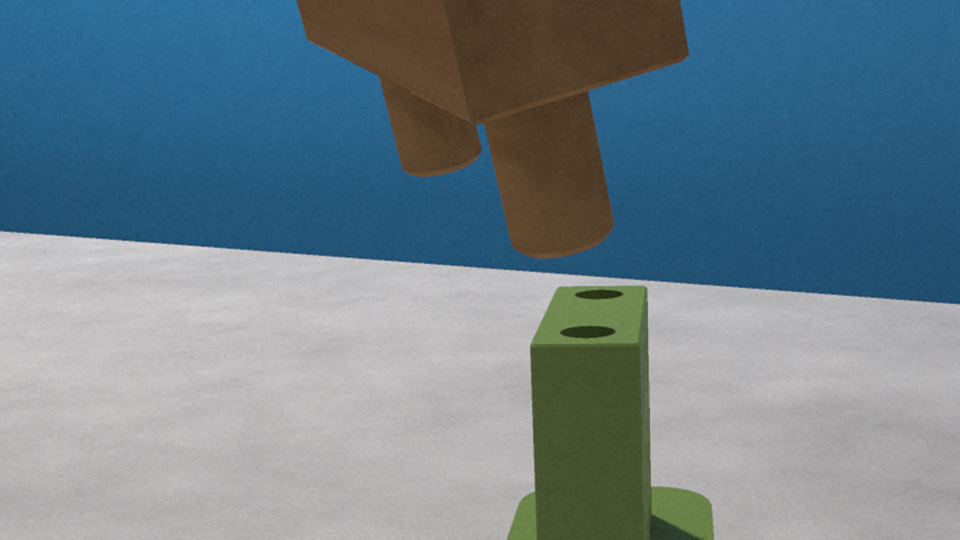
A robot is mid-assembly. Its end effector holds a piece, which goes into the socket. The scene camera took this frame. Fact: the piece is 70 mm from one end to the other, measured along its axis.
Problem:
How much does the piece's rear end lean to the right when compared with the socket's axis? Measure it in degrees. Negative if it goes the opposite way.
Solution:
-10
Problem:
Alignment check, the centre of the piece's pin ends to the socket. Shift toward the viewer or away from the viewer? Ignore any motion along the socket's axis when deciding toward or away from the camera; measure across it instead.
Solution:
away
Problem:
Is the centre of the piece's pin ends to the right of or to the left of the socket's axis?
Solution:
left
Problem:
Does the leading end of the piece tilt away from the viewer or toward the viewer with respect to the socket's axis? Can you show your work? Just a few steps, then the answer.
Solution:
If it were straight, the piece would be seen about 83° from end-on
It's seen about 73° from end-on
Its rear end leans 83 - 73 = 10° toward the viewer, so its leading end points away from the viewer
=> away
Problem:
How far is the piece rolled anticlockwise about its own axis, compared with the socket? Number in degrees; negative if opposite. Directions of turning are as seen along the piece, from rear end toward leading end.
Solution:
27
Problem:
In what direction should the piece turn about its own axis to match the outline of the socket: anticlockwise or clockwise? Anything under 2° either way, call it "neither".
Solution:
clockwise
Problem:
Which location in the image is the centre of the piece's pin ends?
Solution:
(496, 198)
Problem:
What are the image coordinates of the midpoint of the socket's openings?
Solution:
(593, 311)
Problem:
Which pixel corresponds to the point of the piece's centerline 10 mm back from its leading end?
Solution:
(470, 82)
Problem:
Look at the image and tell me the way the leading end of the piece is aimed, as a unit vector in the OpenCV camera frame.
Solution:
[0.22, 0.91, 0.34]
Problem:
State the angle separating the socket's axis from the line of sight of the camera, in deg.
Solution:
78°
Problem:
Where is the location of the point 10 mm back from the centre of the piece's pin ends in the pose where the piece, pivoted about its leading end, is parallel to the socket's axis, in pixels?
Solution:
(491, 76)
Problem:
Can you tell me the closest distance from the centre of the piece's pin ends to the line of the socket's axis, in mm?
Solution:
103.2 mm
